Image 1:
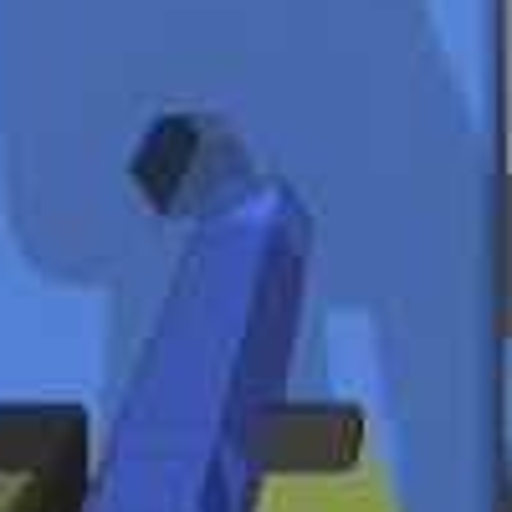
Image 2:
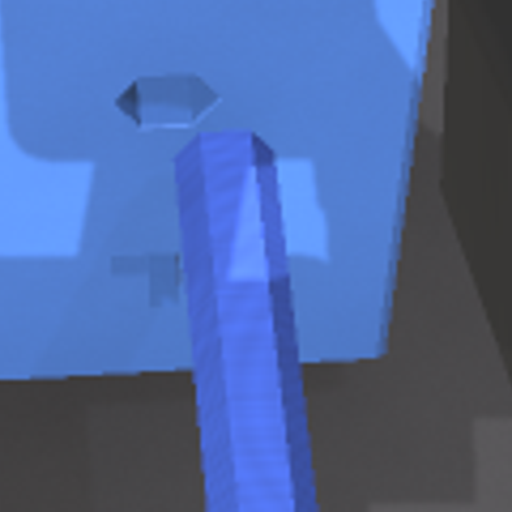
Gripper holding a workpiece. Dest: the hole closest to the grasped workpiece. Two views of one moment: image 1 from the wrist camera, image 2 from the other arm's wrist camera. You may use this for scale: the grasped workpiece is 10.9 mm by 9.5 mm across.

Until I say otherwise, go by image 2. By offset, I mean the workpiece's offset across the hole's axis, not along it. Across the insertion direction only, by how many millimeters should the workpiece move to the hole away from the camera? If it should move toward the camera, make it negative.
-4.9 mm
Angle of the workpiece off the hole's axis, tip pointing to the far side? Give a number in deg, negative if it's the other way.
+1
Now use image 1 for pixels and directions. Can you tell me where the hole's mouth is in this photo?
(191, 170)
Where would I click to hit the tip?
(253, 228)
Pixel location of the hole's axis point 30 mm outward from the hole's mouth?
(156, 248)
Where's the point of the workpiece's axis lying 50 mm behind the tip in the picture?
(209, 380)
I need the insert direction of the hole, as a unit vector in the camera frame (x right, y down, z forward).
[0.00, -0.32, 0.95]
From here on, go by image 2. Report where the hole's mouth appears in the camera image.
(166, 102)
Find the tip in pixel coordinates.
(224, 155)
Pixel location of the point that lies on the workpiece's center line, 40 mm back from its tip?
(260, 489)
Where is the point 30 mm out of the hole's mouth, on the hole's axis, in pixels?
(188, 348)
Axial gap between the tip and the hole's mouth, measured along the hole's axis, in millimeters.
4.3 mm
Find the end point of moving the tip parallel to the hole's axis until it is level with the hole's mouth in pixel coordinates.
(220, 121)
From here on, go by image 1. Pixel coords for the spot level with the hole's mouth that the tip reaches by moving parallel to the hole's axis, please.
(256, 217)
